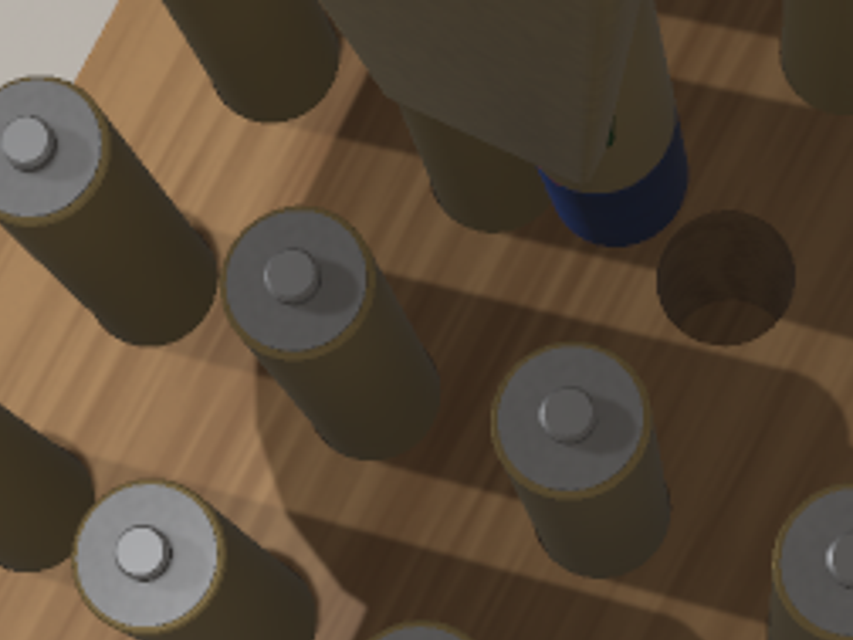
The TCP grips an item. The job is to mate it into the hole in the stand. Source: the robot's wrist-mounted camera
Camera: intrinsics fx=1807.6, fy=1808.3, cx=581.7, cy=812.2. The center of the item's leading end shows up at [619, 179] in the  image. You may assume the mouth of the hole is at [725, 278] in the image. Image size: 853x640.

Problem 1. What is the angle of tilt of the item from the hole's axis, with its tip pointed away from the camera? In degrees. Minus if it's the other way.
4
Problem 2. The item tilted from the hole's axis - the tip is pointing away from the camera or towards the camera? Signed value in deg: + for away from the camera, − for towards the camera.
4
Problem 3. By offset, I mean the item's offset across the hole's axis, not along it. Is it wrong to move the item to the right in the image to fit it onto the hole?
No
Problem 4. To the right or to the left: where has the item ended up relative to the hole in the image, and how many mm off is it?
To the left, 7.2 mm
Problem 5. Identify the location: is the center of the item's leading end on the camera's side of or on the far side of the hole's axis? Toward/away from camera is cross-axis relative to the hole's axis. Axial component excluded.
far side
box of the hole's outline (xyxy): [656, 210, 795, 346]
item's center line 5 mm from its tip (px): [611, 155]
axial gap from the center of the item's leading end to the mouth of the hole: 6.8 mm
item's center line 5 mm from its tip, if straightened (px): [614, 149]
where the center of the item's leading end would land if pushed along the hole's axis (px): [625, 215]
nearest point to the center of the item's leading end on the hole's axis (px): [724, 244]
